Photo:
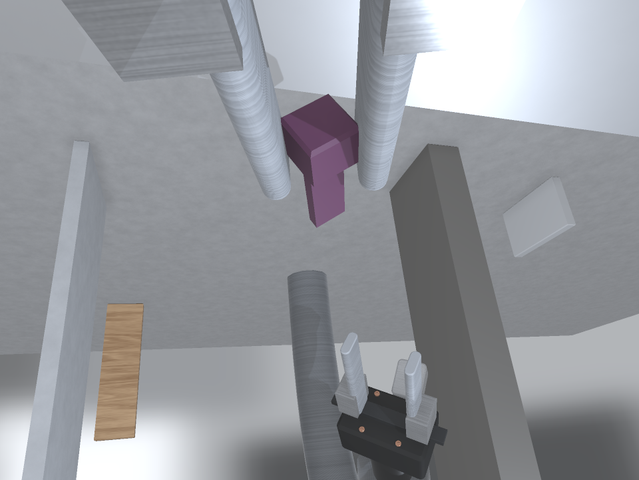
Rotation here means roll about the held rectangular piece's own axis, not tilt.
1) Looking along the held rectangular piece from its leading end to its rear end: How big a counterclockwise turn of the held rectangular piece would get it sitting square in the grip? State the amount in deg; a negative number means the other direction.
29
